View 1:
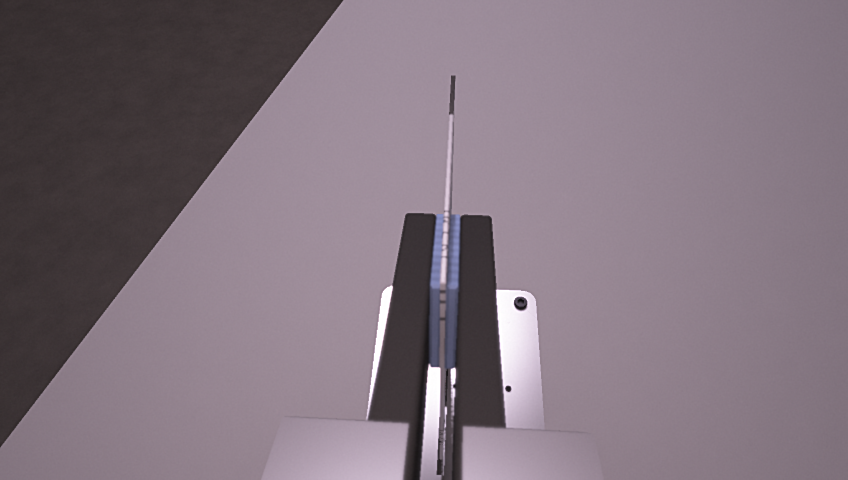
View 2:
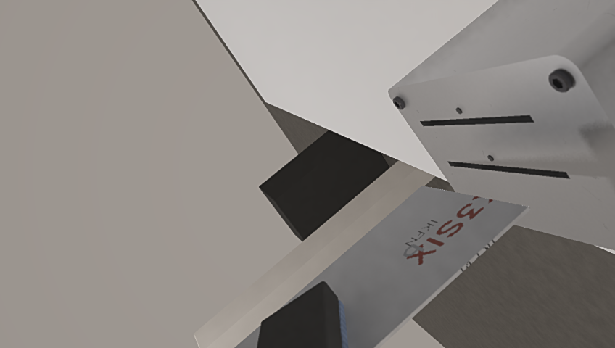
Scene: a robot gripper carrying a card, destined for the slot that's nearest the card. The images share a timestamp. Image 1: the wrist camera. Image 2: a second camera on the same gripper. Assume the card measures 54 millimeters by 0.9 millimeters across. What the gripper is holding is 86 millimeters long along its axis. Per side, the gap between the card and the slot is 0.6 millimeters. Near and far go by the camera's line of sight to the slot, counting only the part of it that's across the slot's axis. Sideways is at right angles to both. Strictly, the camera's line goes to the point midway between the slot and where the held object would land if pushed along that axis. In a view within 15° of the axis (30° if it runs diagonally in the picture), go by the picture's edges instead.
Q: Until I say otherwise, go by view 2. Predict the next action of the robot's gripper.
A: It's lined up and straight, so push it straight in.

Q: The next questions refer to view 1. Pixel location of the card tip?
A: (444, 368)

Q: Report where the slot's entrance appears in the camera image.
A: (444, 385)

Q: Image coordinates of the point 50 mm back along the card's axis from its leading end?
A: (446, 273)

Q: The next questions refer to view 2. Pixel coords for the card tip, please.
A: (467, 195)

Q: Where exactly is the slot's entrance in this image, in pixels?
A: (498, 168)

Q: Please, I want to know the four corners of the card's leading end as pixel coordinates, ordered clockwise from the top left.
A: (424, 185), (525, 205), (527, 208), (425, 187)

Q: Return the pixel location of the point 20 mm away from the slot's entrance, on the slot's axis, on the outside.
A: (447, 213)

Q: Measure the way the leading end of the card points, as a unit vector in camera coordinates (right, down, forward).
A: [0.76, -0.63, 0.17]

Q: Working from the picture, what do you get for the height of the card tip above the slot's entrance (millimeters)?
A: 12 mm

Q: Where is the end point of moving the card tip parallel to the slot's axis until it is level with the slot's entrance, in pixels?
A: (497, 168)

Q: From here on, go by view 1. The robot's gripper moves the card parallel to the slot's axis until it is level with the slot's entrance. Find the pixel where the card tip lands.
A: (444, 385)
